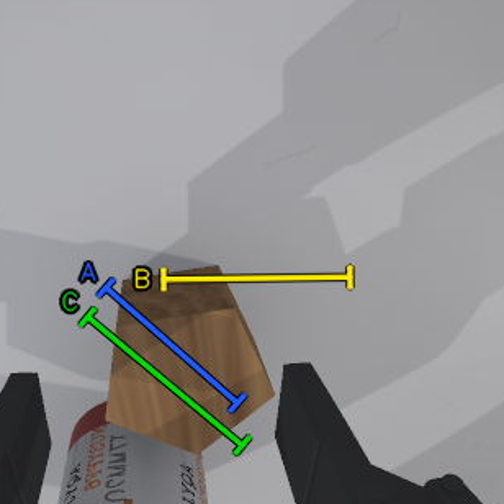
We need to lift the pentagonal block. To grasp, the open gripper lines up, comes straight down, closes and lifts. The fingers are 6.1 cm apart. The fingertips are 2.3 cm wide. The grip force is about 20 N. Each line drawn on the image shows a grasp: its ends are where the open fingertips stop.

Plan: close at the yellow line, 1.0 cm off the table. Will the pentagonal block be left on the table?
Yes
